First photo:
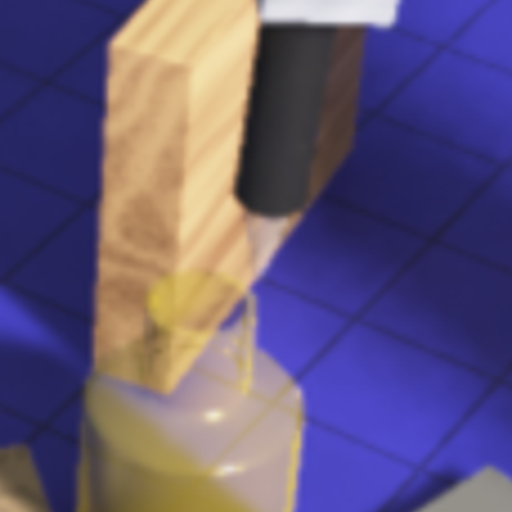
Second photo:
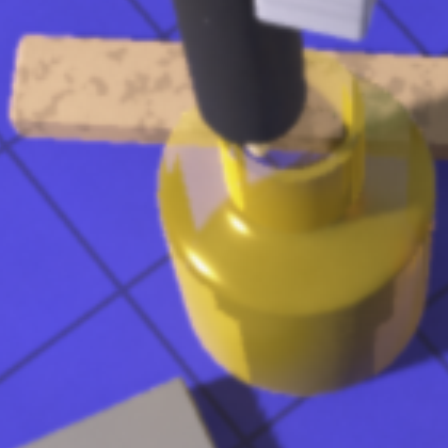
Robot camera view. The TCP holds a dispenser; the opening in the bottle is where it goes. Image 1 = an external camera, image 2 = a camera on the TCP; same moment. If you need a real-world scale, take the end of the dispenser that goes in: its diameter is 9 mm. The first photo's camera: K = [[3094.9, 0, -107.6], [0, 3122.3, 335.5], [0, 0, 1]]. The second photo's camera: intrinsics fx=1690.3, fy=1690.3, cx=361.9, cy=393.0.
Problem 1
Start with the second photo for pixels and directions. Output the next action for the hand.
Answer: Tilt the dispenser's tail end 3° further from the camera, pivoting on its tip. Move the dispenser 4.5 mm to the right and 8.3 mm further from the camera. Then push it straight in.
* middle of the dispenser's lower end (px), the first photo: (256, 275)
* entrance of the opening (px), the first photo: (201, 303)
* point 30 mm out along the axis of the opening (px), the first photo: (212, 167)
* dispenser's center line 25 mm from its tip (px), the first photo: (275, 160)
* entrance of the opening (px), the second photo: (290, 112)
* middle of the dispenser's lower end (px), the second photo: (259, 149)
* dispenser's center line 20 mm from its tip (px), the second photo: (249, 84)
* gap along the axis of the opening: 7.2 mm
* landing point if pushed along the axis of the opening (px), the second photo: (263, 173)
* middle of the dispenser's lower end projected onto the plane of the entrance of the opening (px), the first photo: (253, 306)
